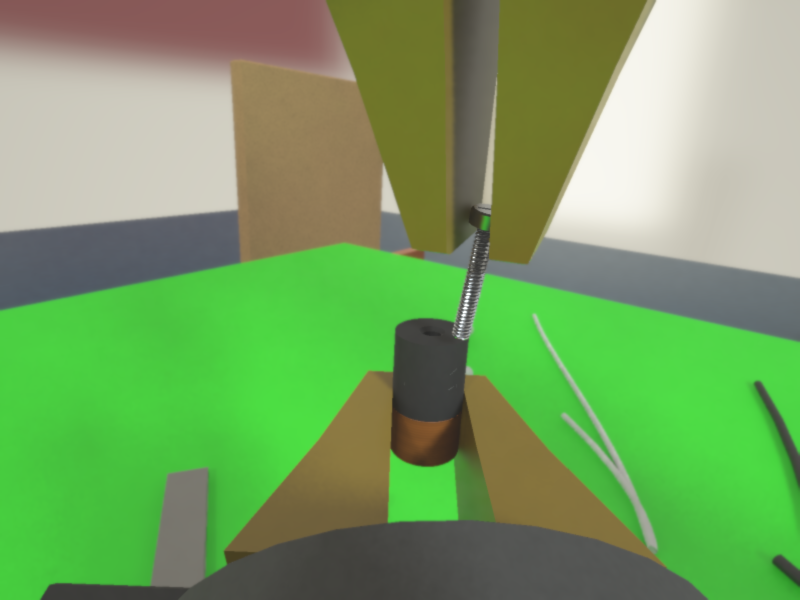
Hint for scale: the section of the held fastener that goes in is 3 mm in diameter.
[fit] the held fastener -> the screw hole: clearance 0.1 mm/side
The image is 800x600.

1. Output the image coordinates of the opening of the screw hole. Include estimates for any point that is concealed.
[432, 331]
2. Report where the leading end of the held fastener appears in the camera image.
[460, 335]
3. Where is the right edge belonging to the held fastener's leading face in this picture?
[469, 337]
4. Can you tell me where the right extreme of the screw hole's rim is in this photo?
[441, 331]
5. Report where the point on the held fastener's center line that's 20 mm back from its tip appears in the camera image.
[488, 220]
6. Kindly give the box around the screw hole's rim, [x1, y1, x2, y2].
[422, 327, 441, 334]
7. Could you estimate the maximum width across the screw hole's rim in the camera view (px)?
18 px
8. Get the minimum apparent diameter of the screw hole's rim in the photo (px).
7 px
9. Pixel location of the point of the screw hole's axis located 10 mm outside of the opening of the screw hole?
[435, 277]
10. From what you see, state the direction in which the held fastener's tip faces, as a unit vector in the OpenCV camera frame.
[-0.15, 0.87, 0.47]
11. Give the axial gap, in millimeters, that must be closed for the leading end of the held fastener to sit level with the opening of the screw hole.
2.1 mm
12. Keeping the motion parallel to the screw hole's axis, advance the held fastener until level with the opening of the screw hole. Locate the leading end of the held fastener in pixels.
[459, 347]
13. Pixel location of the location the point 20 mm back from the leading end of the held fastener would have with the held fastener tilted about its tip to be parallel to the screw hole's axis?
[471, 213]
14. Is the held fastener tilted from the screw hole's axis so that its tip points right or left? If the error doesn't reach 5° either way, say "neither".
left
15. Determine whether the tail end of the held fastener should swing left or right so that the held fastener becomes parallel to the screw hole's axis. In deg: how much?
left, 6.9°
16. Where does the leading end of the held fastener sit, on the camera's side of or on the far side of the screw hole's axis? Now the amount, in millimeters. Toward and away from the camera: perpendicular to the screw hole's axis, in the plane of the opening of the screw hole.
camera's side, 6.1 mm
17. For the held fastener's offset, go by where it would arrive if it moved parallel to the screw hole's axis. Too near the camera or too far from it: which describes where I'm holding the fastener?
Too near the camera.
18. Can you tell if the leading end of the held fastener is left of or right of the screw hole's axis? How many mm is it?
right, 4.9 mm
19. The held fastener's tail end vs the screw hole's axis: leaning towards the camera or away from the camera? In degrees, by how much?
towards, 9.1°
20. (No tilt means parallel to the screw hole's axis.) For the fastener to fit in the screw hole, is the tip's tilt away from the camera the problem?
Yes
